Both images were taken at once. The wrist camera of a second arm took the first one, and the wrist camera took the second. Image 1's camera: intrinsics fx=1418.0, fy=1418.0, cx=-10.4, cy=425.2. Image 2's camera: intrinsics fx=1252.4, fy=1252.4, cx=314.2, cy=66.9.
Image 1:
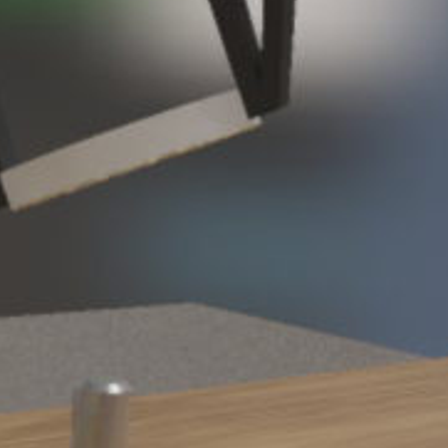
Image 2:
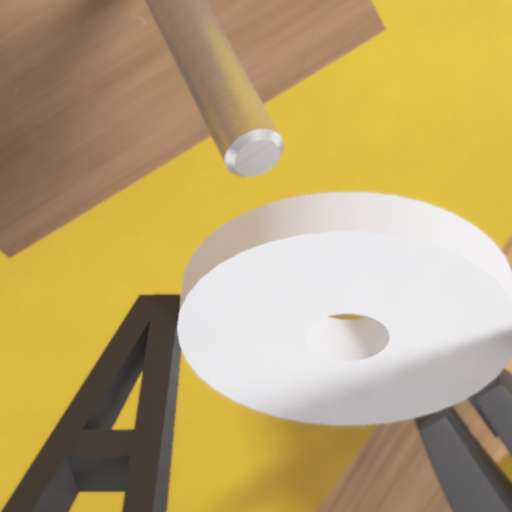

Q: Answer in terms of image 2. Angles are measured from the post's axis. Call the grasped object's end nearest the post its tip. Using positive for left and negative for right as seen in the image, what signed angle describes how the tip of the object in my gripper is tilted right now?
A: -23°

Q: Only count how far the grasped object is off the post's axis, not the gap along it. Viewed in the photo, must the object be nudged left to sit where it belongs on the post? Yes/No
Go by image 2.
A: Yes

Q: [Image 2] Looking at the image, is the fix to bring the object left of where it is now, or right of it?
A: The fix is to bring it left.

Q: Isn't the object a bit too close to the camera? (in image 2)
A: Yes

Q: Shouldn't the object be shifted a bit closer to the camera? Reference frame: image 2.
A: No
